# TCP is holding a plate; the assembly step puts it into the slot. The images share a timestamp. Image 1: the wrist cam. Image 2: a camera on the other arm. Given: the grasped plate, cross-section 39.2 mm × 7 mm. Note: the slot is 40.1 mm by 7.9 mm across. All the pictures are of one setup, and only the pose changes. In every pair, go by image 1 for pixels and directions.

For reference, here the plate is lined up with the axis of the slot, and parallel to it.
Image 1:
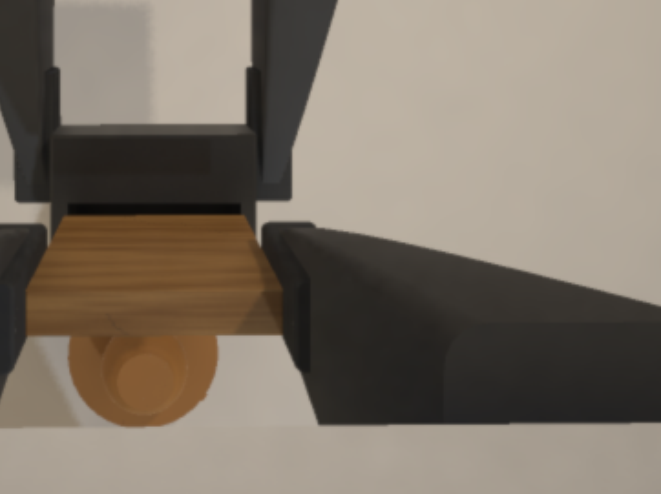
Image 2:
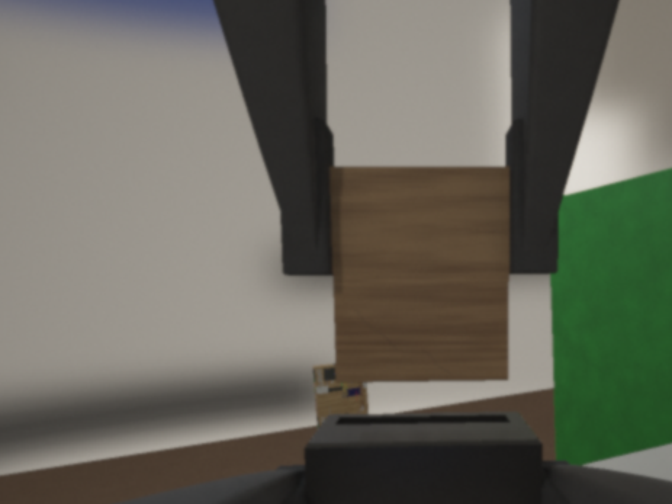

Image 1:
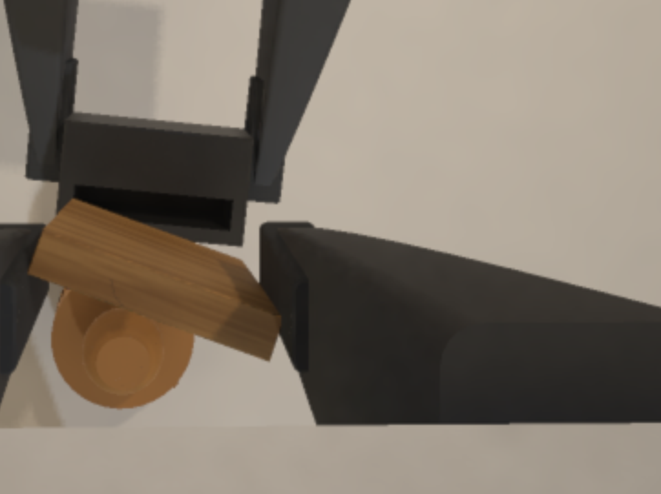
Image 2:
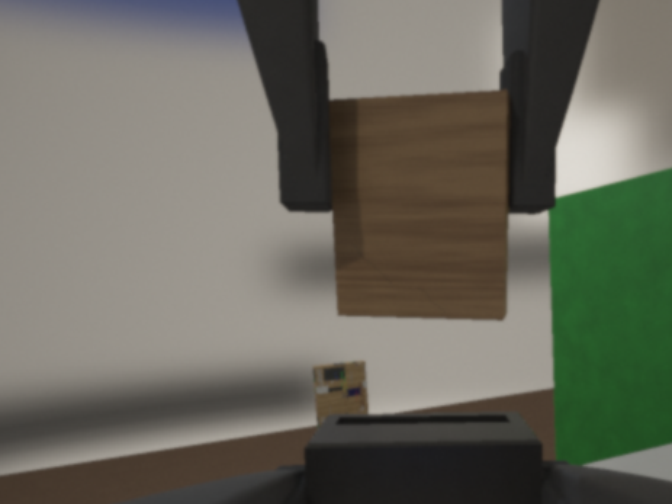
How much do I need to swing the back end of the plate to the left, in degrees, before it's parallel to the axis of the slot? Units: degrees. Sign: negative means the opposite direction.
1.0

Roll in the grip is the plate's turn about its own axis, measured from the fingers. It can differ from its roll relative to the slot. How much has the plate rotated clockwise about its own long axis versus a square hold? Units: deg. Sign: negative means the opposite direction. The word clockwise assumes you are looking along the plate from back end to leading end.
20.0

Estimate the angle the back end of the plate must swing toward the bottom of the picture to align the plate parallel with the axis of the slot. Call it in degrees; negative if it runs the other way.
6.6

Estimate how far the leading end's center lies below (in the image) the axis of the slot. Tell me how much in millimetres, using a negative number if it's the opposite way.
2
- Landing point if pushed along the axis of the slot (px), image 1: [151, 217]
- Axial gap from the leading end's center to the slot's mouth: 24 mm
